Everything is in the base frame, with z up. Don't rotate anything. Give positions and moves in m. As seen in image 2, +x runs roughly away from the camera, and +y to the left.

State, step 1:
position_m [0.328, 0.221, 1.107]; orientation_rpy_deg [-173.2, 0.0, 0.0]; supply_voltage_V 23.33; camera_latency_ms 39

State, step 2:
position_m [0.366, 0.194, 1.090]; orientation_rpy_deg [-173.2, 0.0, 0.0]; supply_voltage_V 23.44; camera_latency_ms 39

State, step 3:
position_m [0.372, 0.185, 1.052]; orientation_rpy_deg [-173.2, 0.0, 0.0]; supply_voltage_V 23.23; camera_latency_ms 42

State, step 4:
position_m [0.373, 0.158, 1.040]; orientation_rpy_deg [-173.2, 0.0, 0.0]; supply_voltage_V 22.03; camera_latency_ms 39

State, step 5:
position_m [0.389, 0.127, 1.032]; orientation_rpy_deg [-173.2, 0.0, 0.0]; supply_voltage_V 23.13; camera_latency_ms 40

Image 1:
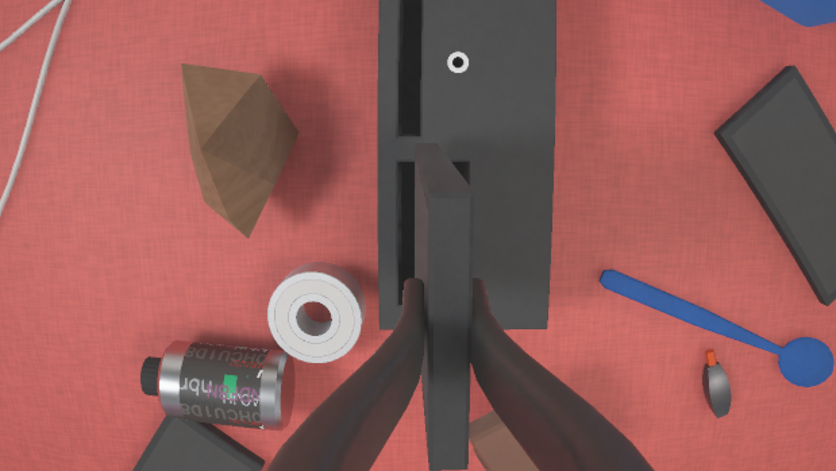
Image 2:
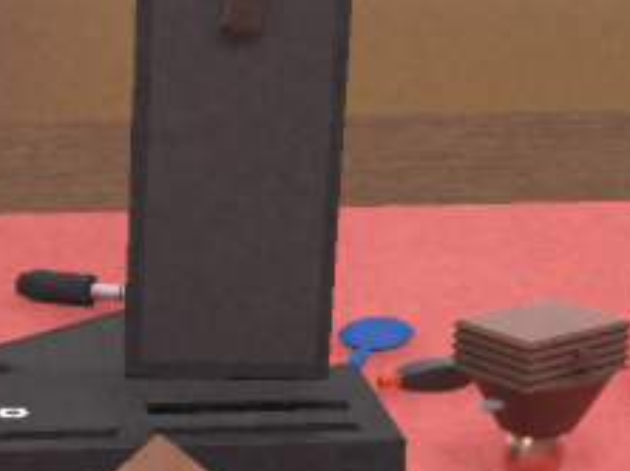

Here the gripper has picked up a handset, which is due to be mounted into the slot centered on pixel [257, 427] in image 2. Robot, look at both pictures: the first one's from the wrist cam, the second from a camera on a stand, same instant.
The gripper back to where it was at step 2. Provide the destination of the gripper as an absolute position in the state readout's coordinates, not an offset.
[0.366, 0.194, 1.090]
